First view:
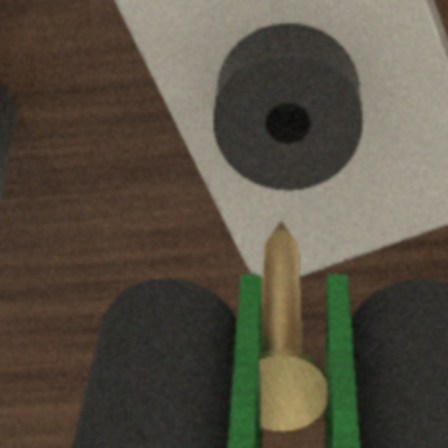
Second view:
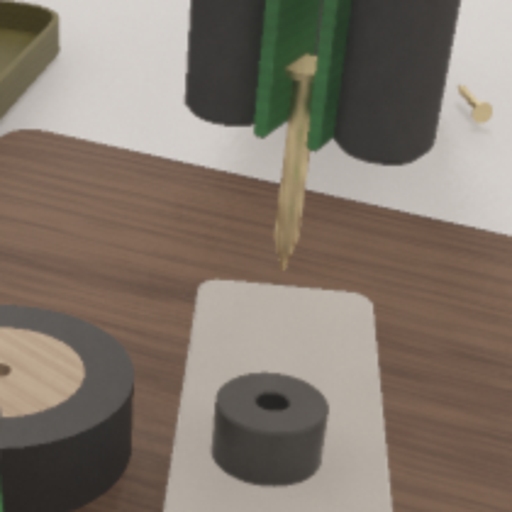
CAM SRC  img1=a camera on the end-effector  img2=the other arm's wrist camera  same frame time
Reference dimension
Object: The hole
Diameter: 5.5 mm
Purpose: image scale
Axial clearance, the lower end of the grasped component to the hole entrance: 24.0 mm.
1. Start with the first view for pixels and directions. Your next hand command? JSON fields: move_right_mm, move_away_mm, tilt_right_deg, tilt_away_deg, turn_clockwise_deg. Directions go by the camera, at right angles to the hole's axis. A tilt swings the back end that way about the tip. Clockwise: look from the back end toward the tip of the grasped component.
{"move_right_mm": 0.6, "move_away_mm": -1.0, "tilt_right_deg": -1, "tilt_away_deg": 0, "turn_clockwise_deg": 0}
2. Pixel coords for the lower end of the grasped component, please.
(281, 223)
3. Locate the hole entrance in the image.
(287, 124)
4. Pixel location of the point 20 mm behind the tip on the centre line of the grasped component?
(281, 324)
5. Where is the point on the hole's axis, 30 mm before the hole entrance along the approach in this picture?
(286, 243)
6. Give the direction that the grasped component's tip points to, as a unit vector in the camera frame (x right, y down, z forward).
[0.00, -0.53, 0.85]
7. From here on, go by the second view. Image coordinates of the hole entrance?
(272, 401)
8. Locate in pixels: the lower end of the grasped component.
(282, 270)
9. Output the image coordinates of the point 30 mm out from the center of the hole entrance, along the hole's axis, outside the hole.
(292, 232)
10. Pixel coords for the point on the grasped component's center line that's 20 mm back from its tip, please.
(298, 143)
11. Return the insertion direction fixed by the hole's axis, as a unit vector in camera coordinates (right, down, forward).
[-0.09, 0.80, 0.60]
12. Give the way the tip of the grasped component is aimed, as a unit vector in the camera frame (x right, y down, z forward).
[-0.10, 0.79, 0.60]
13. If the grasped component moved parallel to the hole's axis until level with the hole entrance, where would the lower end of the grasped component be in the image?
(266, 402)
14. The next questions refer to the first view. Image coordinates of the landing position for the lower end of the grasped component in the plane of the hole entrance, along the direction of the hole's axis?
(283, 132)
